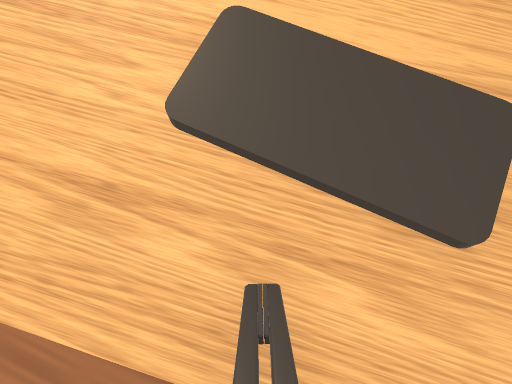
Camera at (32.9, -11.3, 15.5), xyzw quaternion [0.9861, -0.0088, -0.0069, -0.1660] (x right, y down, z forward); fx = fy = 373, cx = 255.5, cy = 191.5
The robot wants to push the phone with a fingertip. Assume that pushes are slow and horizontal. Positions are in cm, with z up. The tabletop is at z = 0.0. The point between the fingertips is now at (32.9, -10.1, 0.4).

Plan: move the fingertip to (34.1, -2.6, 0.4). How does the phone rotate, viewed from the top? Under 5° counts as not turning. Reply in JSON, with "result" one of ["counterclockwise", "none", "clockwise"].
{"result": "clockwise"}
